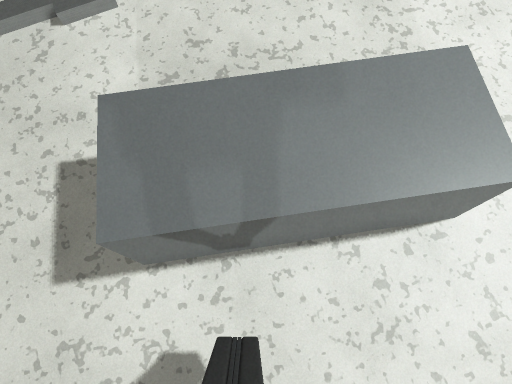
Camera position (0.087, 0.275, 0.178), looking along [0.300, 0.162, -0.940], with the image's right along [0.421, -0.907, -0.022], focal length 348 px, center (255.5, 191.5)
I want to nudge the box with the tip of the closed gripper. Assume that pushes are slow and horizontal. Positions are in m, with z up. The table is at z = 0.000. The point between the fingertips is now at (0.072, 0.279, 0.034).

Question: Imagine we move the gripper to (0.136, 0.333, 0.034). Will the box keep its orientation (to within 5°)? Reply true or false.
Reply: false

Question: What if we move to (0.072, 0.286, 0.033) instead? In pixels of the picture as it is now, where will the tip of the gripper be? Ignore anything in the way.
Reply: (223, 343)
